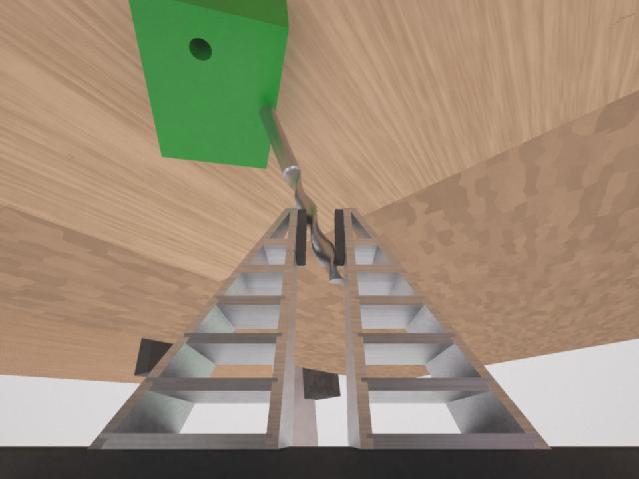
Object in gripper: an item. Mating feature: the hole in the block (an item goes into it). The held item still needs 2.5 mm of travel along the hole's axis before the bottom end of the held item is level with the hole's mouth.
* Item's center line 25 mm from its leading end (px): (288, 164)
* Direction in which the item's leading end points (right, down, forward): [-0.34, -0.82, 0.47]
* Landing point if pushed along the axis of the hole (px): (266, 106)
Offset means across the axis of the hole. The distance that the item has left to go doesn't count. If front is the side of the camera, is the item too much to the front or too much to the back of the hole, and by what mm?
Too much to the back, 13.7 mm.
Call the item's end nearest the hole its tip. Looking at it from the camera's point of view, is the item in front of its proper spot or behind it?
behind
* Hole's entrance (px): (200, 49)
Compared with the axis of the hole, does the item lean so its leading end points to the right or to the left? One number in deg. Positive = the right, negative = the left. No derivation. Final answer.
-14
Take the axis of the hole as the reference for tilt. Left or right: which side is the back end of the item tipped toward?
Right
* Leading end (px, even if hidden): (266, 111)
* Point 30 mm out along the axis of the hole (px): (187, 118)
